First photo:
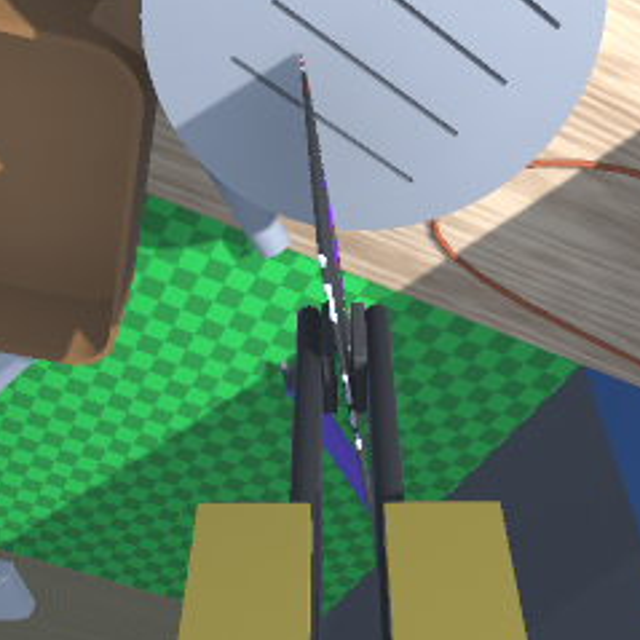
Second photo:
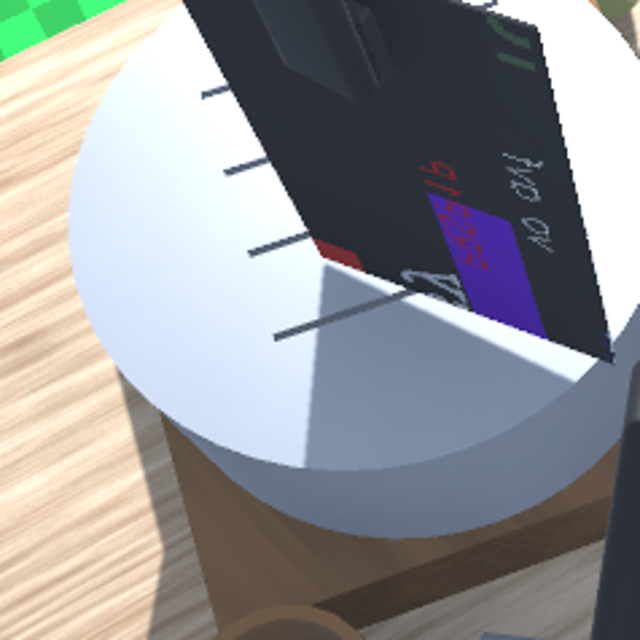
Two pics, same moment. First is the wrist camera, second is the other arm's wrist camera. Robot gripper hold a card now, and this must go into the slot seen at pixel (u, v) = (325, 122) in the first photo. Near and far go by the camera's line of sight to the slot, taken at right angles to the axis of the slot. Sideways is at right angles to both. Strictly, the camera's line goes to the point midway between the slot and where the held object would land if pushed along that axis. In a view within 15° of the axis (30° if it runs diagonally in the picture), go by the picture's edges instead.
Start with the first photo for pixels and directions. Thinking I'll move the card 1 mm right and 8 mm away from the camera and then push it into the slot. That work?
No. That move goes the wrong way. Swing the card's tail end 3 degrees left and 4 degrees away from the camera, pivoting on its tip. Roll it 44 degrees counterclockwise, as seen from its tail end. Shift the card 1 mm right and 8 mm toward the camera. Then slide it straight in.
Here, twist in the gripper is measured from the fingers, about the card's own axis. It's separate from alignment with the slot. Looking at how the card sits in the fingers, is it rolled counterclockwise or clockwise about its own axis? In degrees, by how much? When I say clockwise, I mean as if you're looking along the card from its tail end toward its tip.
Counterclockwise, 7 degrees
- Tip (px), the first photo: (320, 159)
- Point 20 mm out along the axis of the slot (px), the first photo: (325, 165)
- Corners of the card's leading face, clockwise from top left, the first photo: (300, 57), (304, 57), (337, 246), (334, 246)
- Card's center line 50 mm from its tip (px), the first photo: (333, 271)
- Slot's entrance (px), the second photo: (432, 284)
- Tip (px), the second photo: (466, 308)
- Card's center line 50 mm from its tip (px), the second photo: (397, 135)
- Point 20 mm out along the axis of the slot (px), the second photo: (409, 231)
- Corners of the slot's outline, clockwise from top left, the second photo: (277, 332), (581, 229), (583, 236), (280, 340)
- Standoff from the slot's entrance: 3 mm
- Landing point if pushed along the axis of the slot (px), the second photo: (469, 314)
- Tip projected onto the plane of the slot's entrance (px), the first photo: (320, 153)
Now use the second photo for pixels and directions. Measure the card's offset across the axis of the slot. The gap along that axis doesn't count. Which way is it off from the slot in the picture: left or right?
Right
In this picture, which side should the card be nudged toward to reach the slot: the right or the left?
It should be nudged toward the left.
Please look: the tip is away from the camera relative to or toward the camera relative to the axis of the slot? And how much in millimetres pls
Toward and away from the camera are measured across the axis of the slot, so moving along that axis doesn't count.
Toward, 8 mm
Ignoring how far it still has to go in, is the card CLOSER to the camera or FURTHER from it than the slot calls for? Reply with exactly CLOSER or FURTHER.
CLOSER
